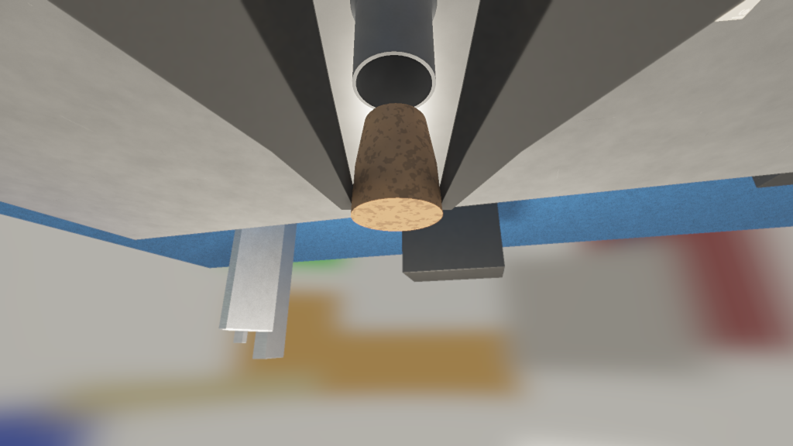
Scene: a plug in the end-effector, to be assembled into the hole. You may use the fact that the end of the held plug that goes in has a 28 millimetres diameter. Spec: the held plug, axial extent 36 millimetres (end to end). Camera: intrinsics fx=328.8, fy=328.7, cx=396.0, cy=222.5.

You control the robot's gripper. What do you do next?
It's lined up and straight, so slide it straight in.
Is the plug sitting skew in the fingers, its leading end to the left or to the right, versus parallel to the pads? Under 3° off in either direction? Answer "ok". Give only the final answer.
ok
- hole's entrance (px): [394, 86]
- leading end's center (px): [395, 124]
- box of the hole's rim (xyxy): [355, 54, 432, 111]
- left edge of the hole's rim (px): [356, 86]
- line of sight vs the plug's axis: 53°
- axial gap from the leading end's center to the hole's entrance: 0.0172 m
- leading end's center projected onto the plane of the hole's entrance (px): [395, 86]
